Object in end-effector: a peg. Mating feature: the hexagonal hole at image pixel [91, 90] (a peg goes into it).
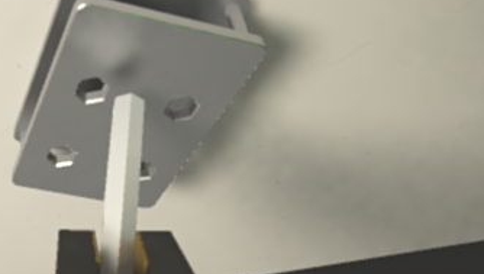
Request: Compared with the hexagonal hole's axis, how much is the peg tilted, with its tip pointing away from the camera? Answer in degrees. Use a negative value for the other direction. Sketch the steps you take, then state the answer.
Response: If it were straight, the peg would be seen about 44° from end-on
It's seen about 48° from end-on
Its tail end leans 48 - 44 = 4° away from the camera, so its tip points toward the camera
So: -4
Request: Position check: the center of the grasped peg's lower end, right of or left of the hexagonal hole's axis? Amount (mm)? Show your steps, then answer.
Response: Tip at (128, 104), hexagonal hole at (91, 90)
Gap along the axis ≈ 9.2 mm
Pushed straight in, it lands at (126, 85)
Its miss has a component of 35.0 px right
Scale that way ≈ 2.89 px/mm
Offset = 35.0 / 2.89 = 12.1 mm
So: 12.1 mm right
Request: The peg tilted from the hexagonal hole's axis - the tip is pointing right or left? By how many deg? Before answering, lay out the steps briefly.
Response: Tip at (128, 104)
50 mm back along its center line: (118, 231)
If it were straight, that would be at (143, 224)
The difference has a component of 25.4 px left
At about 3.47 px/mm, that's 25.4 / 3.47 = 7.3 mm
Its tail end leans asin(7.3 / 50) = 8° that way, so its tip points right
So: 8° right
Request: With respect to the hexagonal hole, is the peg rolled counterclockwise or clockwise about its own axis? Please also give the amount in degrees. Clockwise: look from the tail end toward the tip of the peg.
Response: 14° counterclockwise
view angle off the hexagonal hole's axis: 42°
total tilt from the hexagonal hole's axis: 9°
